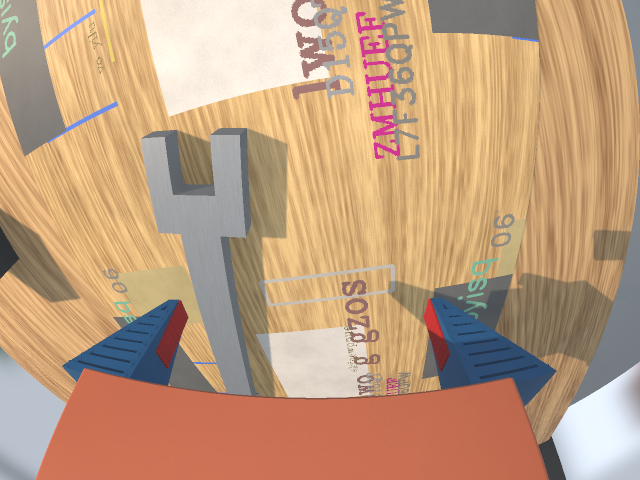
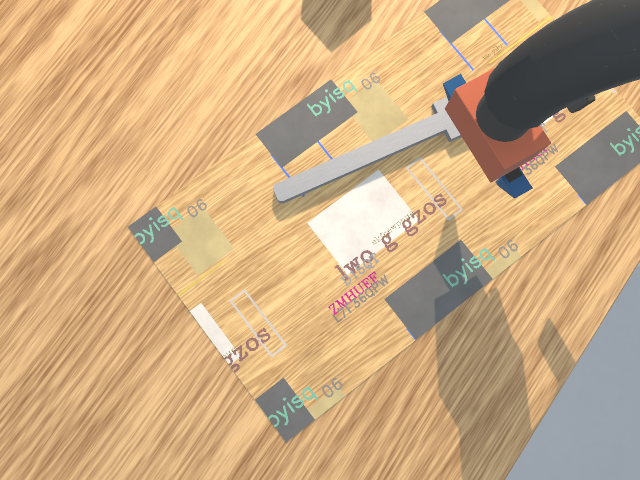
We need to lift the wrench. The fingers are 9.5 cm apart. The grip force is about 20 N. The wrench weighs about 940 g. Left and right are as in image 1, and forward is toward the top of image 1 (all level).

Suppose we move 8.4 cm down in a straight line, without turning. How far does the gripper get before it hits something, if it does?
About 5.8 cm
